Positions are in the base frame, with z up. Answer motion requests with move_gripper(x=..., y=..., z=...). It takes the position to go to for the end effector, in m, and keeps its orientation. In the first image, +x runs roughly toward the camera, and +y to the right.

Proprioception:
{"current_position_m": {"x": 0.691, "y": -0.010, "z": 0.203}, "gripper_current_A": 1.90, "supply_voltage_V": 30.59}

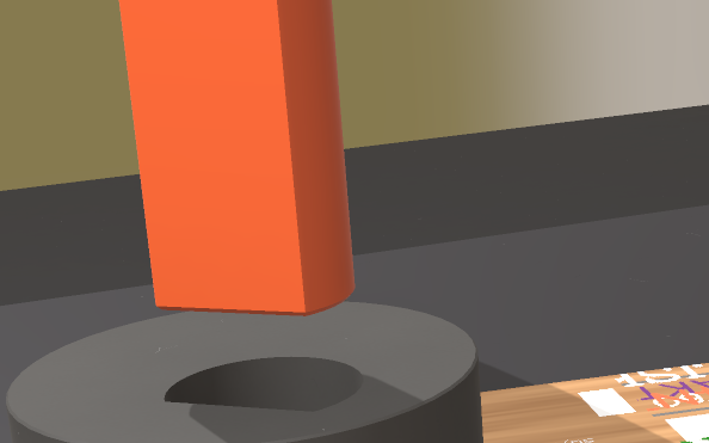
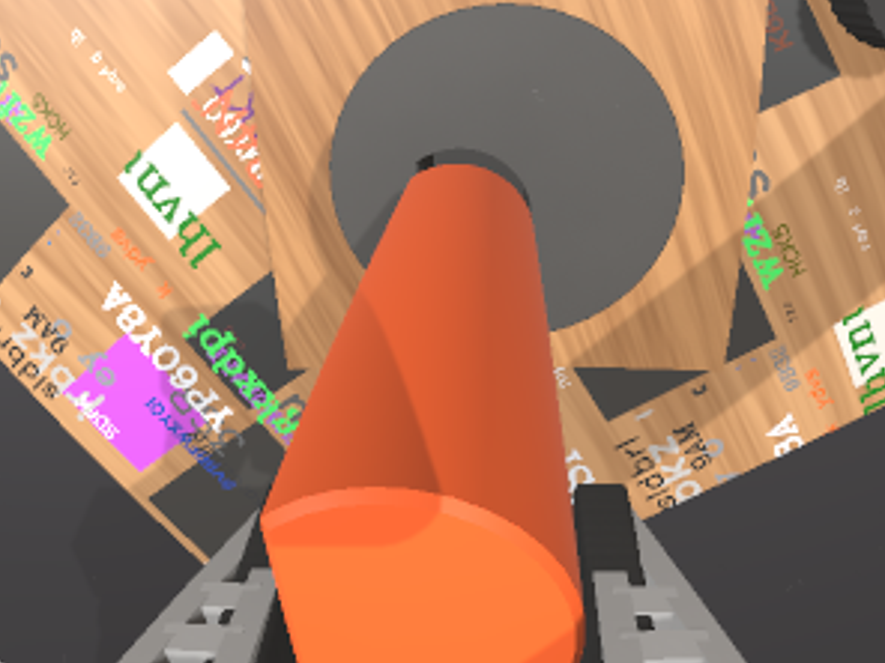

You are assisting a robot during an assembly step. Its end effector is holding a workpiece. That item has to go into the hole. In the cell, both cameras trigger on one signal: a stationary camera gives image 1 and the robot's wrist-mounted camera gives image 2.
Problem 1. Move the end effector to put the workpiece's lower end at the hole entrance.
move_gripper(x=0.691, y=-0.010, z=0.185)
